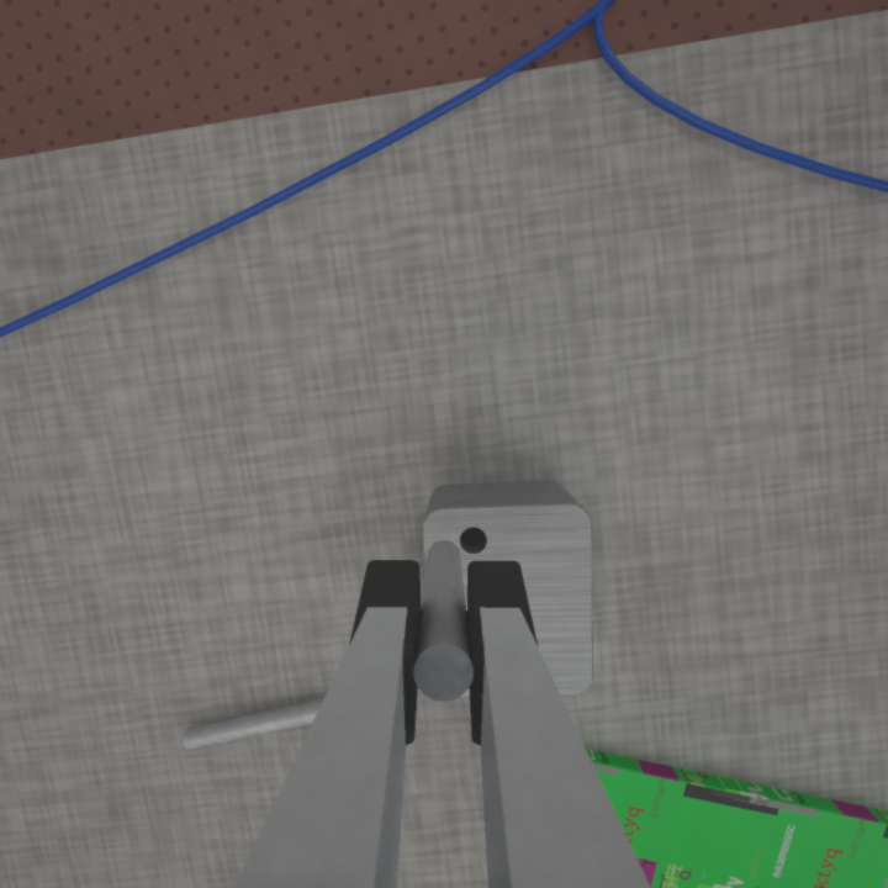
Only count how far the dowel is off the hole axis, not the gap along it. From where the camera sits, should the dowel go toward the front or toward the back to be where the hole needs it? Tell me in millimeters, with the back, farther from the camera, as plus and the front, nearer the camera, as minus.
+5 mm

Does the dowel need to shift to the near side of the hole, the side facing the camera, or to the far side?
far

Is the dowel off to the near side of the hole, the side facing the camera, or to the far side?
near

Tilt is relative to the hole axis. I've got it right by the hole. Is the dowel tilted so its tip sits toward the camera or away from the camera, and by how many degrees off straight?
Tip away from the camera, 3°

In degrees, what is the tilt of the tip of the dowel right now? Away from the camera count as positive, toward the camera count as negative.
+3°

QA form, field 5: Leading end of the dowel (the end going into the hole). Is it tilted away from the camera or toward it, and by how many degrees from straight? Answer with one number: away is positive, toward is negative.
3°

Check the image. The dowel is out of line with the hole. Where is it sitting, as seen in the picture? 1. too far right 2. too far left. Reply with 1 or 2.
2

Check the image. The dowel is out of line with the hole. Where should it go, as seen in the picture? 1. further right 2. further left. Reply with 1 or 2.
1

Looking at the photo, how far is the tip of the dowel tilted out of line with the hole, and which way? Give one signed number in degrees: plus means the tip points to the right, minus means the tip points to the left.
-2°

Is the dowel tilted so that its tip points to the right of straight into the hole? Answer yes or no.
no

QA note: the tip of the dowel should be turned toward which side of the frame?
Right
